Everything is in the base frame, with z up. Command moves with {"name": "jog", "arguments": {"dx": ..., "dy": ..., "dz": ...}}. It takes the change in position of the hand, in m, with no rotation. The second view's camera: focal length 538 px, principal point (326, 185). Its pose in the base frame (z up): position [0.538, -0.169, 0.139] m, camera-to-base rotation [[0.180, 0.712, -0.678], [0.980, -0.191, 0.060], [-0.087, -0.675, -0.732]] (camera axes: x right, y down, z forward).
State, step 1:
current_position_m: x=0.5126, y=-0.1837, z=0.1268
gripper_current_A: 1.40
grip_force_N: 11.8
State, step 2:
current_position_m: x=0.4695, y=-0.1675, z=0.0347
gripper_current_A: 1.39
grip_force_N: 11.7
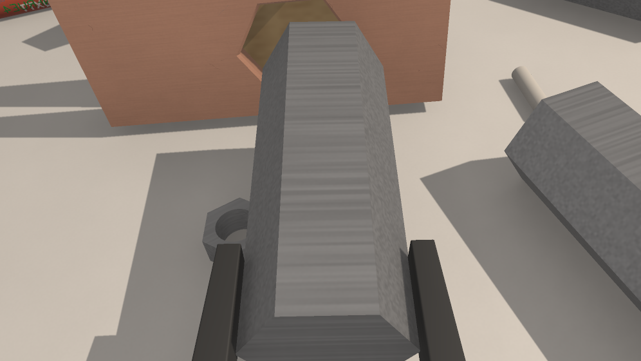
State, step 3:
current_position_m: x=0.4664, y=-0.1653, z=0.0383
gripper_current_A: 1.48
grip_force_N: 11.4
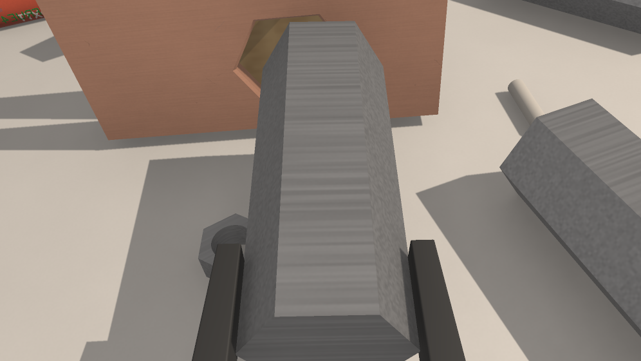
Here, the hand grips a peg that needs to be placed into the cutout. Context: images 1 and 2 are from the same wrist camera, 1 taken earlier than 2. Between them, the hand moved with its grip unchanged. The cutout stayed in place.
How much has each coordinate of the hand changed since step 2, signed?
x=-0.0031, y=0.0022, z=0.0036
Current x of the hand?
0.4664 m
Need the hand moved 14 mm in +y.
{"name": "jog", "arguments": {"dx": 0.0000, "dy": 0.0140, "dz": 0.0000}}
